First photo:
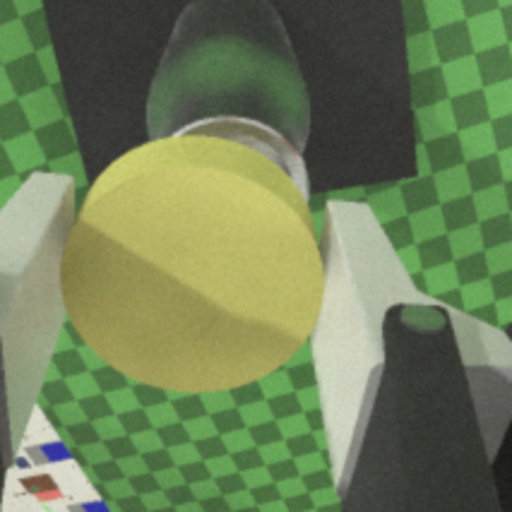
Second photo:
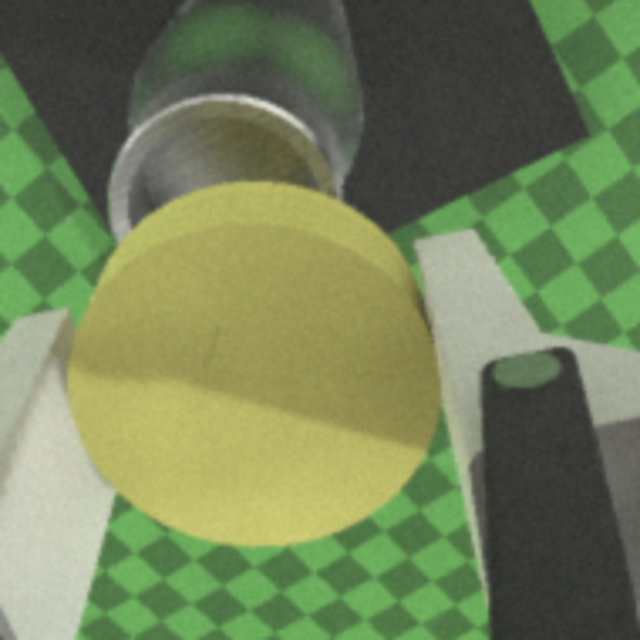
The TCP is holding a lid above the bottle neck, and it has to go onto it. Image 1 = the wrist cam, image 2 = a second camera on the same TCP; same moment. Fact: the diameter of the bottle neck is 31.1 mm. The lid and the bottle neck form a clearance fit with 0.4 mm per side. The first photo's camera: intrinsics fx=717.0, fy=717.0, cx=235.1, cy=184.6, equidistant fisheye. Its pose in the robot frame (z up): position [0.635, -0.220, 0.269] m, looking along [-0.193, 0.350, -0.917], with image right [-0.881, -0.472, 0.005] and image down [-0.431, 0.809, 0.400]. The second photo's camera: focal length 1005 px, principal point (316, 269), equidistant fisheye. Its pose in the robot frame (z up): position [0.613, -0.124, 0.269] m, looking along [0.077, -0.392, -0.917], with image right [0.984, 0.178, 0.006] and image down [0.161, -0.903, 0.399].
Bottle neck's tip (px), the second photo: (223, 211)
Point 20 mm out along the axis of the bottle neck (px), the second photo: (209, 272)
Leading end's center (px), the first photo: (195, 248)
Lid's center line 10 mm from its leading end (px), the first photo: (191, 283)
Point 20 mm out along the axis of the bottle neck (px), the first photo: (226, 246)
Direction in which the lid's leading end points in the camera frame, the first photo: [0.00, -0.40, 0.92]
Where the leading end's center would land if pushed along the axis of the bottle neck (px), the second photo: (268, 236)

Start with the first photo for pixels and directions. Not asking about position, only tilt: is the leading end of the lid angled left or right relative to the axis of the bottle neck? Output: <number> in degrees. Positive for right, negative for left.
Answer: 0

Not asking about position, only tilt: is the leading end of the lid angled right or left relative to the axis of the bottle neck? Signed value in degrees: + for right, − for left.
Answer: 0
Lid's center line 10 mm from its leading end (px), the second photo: (253, 390)
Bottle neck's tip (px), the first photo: (227, 196)
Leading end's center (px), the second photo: (258, 342)
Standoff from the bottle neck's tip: 30 mm

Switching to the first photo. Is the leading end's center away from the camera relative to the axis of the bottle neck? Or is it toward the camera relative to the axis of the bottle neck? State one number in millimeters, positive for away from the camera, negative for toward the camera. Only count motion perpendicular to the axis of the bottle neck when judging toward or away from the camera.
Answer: -5

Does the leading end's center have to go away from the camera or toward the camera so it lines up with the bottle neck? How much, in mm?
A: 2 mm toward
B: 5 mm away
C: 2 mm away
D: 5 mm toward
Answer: B
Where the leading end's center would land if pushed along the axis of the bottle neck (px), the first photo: (202, 170)

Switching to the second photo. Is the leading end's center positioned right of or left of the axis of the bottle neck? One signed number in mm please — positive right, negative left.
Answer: 6

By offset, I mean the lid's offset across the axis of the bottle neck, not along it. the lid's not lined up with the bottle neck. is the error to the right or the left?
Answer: to the right
